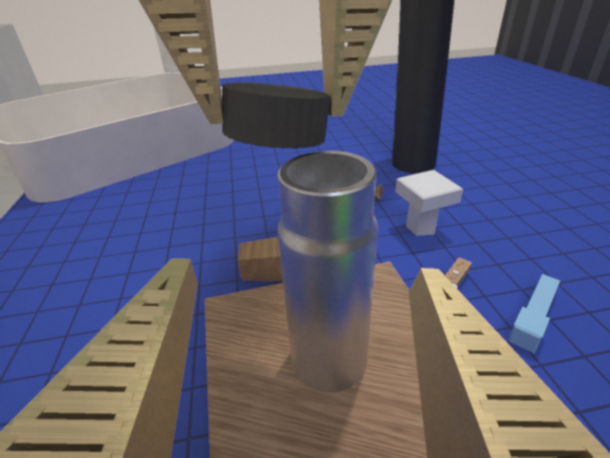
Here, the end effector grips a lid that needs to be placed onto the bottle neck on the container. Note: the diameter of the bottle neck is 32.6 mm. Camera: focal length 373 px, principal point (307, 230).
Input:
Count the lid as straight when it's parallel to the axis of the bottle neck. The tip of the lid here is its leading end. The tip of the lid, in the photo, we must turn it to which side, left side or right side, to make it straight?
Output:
right

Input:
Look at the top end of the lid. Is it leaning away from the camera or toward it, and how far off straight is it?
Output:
Away from the camera, 9 degrees

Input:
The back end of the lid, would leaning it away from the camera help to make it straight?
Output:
No

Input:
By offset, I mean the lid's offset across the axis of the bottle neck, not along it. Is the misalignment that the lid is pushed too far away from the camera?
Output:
Yes

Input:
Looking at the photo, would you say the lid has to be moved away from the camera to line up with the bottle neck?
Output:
No

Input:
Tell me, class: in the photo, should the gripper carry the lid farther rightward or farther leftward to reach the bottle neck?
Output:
It should carry it farther rightward.

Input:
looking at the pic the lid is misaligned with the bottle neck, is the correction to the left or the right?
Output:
to the right

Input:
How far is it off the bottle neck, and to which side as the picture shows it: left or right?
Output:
17.7 mm to the left
